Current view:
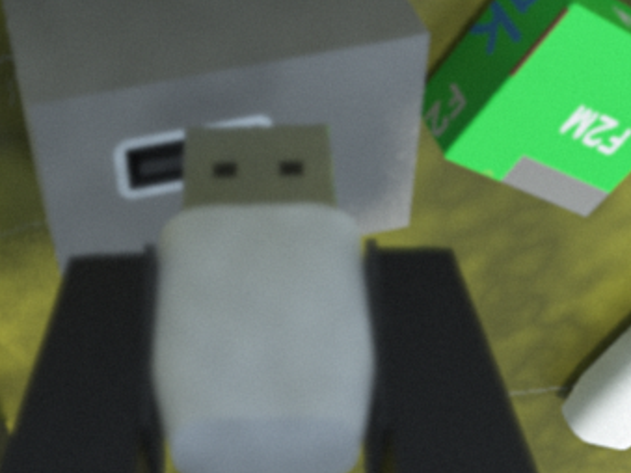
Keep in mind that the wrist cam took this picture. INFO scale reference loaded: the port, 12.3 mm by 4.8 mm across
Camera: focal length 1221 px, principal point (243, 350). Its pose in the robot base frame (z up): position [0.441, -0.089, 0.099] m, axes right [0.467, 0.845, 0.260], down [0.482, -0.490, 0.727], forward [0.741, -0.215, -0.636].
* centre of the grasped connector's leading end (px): (257, 144)
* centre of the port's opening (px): (194, 157)
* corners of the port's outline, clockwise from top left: (124, 149), (261, 123), (262, 165), (129, 190)
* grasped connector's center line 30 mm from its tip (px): (264, 430)
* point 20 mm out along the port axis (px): (255, 318)
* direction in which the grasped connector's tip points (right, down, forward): [-0.01, -0.76, 0.65]
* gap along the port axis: 4 mm
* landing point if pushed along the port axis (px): (243, 113)
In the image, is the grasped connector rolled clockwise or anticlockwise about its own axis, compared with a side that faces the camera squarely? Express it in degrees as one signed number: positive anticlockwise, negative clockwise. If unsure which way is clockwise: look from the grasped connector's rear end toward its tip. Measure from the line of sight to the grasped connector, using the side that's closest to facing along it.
0
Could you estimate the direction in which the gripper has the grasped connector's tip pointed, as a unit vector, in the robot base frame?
[0.11, 0.22, -0.97]
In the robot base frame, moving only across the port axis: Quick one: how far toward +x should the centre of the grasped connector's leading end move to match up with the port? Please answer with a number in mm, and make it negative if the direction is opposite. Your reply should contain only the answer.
1
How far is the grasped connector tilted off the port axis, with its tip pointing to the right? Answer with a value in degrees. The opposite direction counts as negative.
14
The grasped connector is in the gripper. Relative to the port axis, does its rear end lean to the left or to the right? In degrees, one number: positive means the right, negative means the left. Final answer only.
-14
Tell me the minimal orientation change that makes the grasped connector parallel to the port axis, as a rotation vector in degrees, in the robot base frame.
[-13, 7, 0]
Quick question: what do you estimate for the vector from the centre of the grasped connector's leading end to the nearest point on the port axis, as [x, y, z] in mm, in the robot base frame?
[1.3, -5.8, 0.0]
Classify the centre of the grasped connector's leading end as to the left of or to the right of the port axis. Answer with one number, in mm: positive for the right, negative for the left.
5
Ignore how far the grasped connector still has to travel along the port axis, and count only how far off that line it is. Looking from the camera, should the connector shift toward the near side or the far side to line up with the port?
Far side
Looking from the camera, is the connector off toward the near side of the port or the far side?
Near side
